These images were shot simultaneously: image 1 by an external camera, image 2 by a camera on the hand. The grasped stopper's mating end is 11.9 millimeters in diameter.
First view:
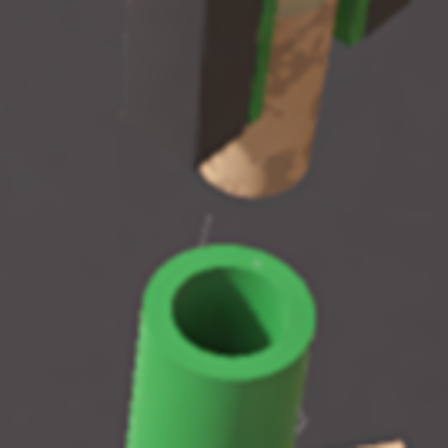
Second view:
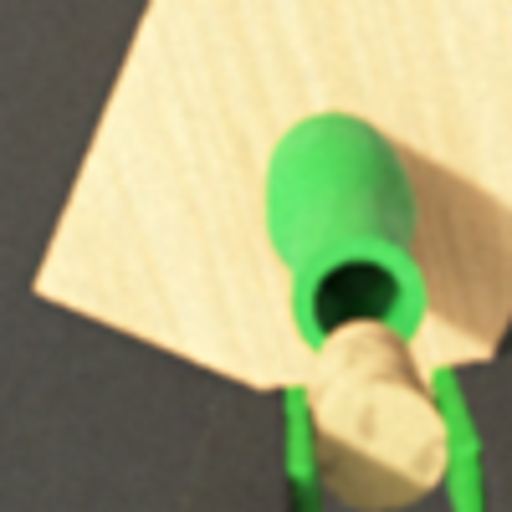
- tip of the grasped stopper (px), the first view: [252, 154]
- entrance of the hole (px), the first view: [229, 311]
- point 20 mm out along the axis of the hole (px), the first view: [246, 182]
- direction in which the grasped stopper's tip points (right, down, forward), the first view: [0.02, 0.63, 0.77]
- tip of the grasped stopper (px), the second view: [366, 369]
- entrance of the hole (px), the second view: [358, 304]
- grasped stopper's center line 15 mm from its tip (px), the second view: [373, 413]
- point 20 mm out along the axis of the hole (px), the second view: [367, 350]
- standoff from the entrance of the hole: 25.1 mm
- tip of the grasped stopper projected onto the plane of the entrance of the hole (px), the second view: [354, 309]
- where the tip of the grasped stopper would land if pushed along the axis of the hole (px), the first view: [230, 318]
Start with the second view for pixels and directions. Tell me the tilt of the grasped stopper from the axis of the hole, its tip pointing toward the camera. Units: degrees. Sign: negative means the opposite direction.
-1
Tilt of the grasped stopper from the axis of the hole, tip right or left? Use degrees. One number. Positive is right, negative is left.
0
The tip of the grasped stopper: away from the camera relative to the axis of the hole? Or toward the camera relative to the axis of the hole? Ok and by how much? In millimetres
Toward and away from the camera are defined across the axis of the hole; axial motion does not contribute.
away, 0.6 mm
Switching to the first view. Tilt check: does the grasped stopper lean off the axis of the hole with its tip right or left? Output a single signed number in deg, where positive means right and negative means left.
1
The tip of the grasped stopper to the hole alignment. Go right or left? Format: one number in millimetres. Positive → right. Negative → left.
-0.2
